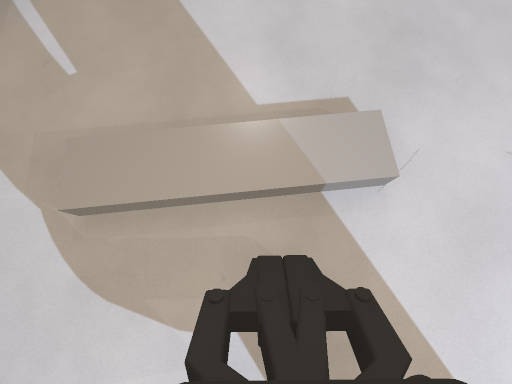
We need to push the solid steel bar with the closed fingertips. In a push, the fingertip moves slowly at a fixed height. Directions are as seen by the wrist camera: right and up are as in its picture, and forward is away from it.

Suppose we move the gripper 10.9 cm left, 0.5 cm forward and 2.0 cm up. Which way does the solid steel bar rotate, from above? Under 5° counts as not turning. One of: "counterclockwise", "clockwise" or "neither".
neither

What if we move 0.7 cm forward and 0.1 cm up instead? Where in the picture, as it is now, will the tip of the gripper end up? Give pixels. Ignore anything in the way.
(279, 258)
